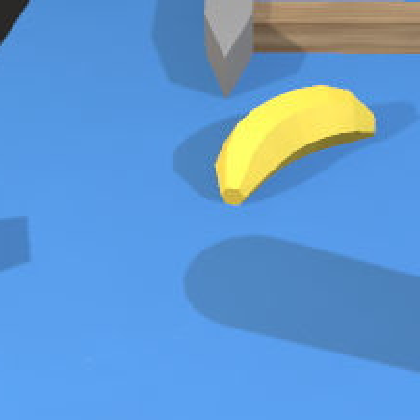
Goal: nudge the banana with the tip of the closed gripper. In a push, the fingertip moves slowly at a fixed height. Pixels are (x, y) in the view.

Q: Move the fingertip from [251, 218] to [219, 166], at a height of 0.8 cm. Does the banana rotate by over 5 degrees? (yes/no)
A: yes
